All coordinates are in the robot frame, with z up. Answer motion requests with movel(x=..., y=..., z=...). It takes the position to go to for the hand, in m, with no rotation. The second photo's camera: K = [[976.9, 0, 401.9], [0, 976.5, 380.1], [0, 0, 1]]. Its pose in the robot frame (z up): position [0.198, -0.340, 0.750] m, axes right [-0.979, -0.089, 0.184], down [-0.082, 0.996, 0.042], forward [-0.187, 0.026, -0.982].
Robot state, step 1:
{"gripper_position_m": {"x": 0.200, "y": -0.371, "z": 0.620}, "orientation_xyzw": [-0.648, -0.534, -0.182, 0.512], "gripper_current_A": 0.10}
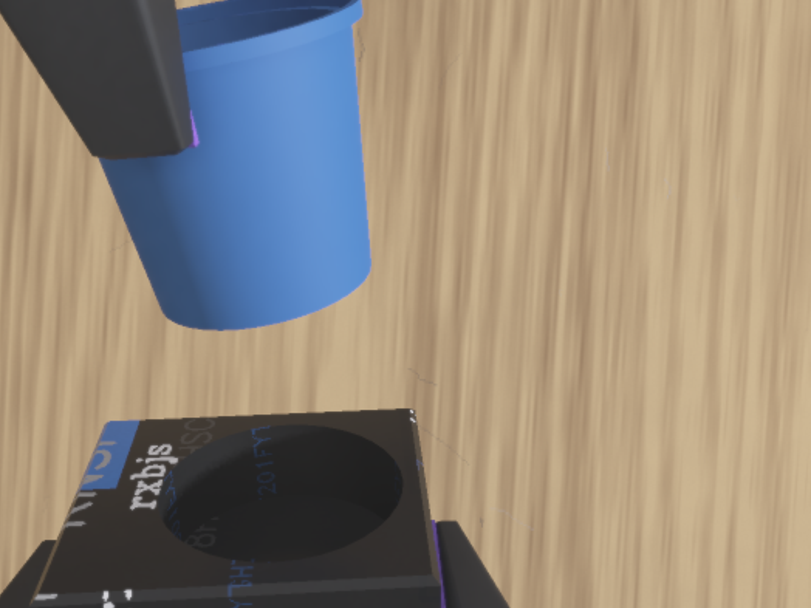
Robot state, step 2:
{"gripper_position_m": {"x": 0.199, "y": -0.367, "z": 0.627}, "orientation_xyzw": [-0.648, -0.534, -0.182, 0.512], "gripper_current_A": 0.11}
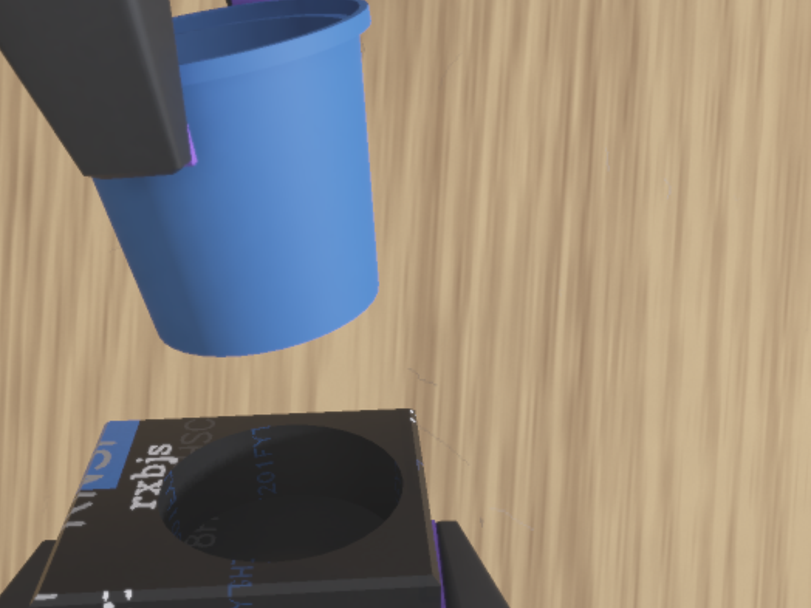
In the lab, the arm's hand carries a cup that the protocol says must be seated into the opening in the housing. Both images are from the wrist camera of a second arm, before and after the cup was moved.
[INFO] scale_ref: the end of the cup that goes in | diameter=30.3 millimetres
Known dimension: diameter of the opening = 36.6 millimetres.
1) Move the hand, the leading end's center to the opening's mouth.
movel(x=0.194, y=-0.340, z=0.613)
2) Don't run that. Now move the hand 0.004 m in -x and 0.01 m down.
movel(x=0.195, y=-0.367, z=0.617)
